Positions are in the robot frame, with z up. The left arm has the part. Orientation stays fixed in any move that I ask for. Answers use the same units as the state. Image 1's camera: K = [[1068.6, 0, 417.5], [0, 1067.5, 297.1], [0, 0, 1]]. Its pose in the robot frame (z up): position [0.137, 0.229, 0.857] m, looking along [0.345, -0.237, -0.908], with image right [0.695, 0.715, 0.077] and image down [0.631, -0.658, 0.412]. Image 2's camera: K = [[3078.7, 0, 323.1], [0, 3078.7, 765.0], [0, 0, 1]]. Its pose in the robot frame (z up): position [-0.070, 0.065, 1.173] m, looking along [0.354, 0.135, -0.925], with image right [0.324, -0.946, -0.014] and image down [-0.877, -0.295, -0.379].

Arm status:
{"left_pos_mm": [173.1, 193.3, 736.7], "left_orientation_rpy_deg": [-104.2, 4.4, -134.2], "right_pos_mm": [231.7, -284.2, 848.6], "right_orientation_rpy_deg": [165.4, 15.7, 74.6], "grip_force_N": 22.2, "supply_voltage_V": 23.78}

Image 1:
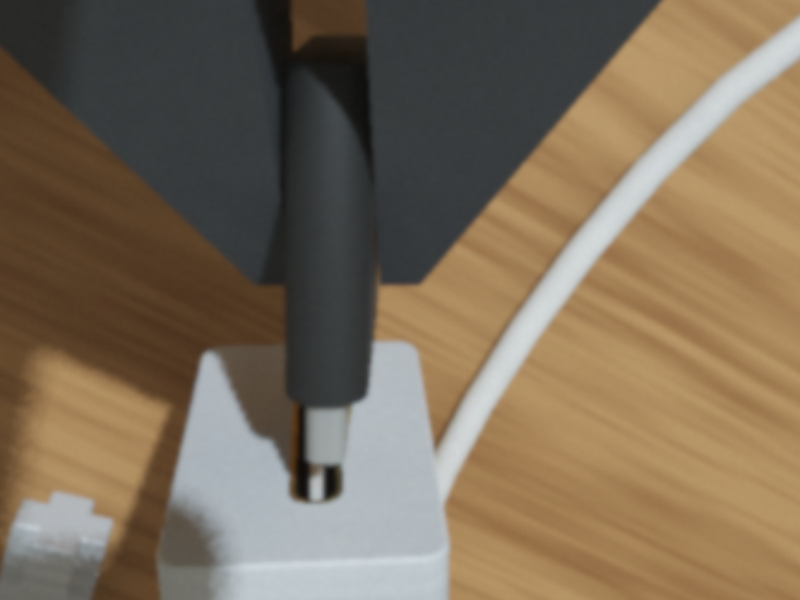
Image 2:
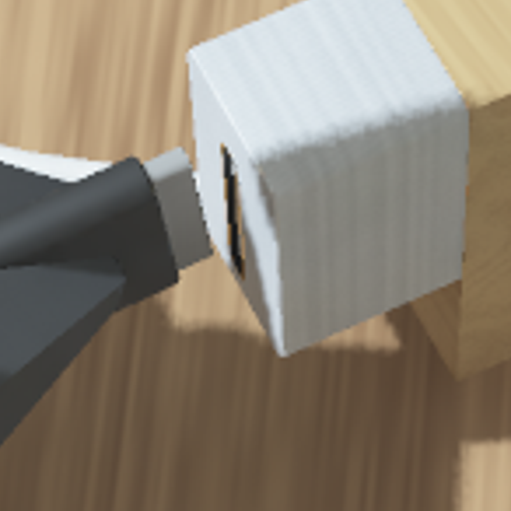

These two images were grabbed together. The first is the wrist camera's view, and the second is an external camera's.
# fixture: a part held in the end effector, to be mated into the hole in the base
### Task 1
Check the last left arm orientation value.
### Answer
[-104.2, 4.4, -134.2]
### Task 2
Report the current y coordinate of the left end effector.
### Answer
193.3
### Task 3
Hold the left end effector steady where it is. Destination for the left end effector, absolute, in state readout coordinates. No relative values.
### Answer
[173.1, 193.3, 736.7]
